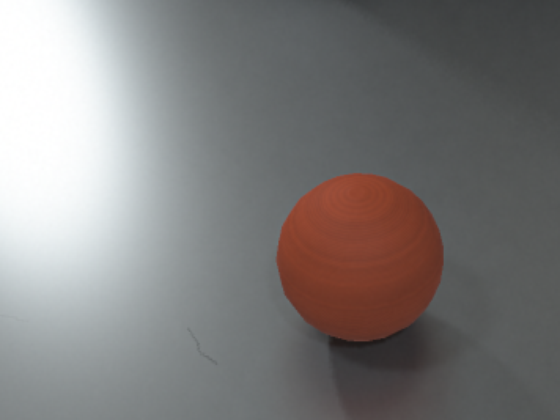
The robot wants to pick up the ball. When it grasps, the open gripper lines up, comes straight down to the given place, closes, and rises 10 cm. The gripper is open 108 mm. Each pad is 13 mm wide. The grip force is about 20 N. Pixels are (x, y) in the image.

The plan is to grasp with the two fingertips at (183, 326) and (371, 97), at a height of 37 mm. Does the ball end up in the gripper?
No
